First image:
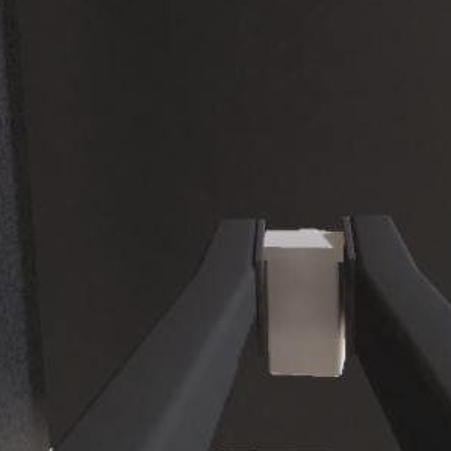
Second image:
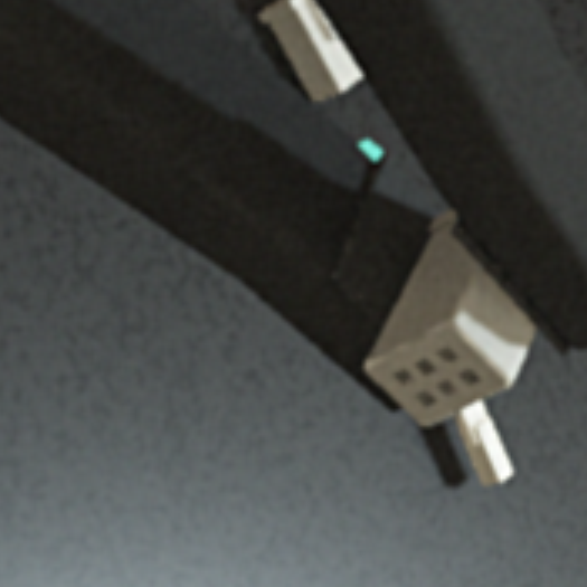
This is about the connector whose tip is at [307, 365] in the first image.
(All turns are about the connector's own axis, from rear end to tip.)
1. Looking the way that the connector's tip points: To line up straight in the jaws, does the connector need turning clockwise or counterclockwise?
counterclockwise
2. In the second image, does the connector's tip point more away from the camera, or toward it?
toward
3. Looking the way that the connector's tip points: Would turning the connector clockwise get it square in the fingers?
no
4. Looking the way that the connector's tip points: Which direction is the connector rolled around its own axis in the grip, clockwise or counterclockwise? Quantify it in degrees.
clockwise, 8 degrees
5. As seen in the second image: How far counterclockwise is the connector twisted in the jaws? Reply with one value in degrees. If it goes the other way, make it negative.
+8
